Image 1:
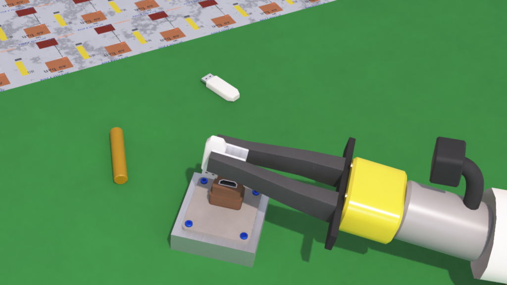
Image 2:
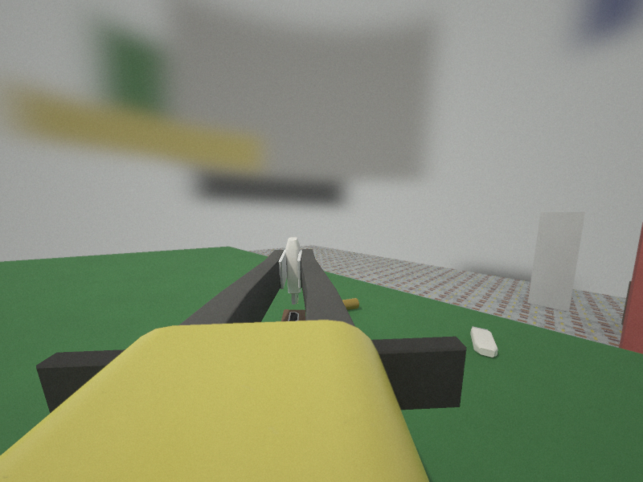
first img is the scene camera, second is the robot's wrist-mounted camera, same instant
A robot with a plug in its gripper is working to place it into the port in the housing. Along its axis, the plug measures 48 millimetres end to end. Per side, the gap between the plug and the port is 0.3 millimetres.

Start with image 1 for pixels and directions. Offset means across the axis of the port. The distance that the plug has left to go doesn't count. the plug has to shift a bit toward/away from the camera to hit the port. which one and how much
toward, 3 mm
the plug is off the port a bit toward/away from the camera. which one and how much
away, 3 mm
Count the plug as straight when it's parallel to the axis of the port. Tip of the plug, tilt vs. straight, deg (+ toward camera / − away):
-5°
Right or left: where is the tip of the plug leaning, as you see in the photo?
left
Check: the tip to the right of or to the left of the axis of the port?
Left
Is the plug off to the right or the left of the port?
It's off to the left.
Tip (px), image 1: (209, 174)
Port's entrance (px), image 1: (228, 183)
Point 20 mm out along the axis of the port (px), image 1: (229, 167)
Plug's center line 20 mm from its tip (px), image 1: (212, 160)
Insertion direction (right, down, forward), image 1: [-0.10, 0.72, 0.69]
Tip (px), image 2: (295, 300)
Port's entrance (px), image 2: (293, 316)
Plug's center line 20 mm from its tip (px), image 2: (294, 275)
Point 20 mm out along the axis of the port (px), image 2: (294, 288)
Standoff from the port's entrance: 6 mm
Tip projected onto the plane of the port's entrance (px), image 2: (295, 307)
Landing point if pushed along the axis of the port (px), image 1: (209, 179)
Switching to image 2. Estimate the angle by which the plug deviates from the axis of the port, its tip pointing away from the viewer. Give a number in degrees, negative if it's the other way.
5
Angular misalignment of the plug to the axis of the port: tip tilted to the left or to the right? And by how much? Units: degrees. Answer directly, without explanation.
4 degrees right
